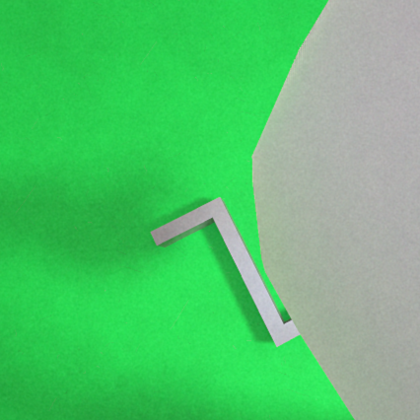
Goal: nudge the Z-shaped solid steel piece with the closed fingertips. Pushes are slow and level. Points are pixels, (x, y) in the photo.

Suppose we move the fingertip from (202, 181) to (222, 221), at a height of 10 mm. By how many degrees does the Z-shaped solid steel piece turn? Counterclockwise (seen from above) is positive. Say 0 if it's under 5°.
0
